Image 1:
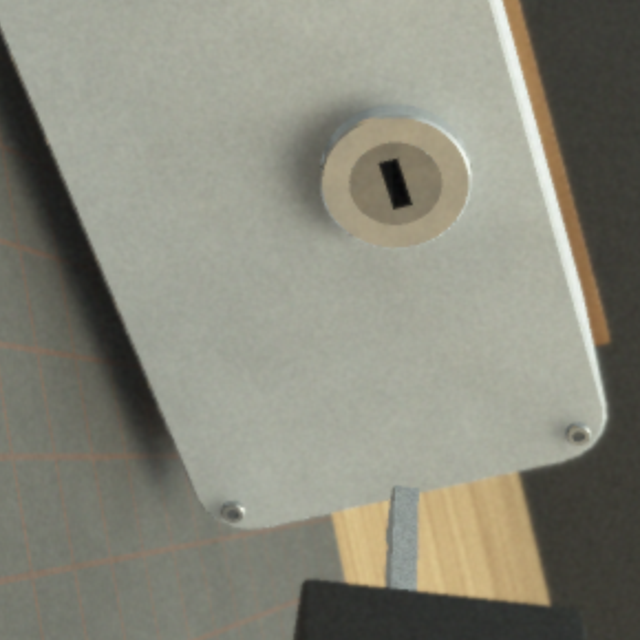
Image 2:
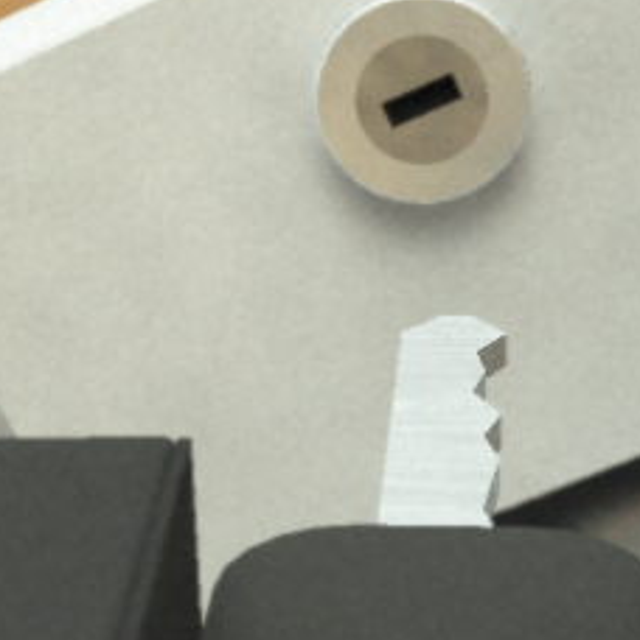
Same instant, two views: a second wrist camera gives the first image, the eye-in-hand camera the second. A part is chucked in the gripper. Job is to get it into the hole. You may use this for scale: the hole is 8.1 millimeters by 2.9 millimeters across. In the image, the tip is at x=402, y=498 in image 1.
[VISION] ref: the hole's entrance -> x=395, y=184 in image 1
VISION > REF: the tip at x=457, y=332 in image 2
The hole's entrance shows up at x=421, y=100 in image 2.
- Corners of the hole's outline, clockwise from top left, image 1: x=378, y=163, x=397, y=158, x=412, y=204, x=393, y=209
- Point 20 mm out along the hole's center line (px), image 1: x=396, y=251
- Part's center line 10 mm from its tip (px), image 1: x=400, y=557
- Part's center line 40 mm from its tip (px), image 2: x=438, y=617
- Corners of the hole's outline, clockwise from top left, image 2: x=380, y=103, x=451, y=71, x=463, y=97, x=392, y=129
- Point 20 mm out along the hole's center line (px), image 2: x=418, y=155
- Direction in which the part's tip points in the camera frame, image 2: [0.06, -0.46, 0.89]
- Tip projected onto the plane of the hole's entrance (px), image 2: x=456, y=92
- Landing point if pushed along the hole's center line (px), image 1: x=398, y=205
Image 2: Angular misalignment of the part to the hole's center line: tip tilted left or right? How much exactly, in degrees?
Right, 2 deg
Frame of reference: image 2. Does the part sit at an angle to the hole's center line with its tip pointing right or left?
Right
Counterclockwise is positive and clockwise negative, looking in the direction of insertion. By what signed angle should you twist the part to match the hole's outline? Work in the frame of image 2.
+24°
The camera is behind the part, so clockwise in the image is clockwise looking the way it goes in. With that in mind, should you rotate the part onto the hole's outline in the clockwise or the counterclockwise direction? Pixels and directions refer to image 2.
Rotate it in the counterclockwise direction.
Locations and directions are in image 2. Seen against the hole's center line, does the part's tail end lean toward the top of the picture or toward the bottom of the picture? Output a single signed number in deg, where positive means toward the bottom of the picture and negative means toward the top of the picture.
2
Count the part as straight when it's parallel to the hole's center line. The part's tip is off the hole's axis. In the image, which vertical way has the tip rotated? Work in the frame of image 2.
Up
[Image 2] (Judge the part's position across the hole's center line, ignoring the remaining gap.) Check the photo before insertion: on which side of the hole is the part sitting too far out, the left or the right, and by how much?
The right, 3.5 mm
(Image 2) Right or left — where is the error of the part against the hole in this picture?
Right
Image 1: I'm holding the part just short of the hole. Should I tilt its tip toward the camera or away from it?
Toward the camera.
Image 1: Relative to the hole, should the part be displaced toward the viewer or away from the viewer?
Toward the viewer
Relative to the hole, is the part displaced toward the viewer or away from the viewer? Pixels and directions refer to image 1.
Away from the viewer
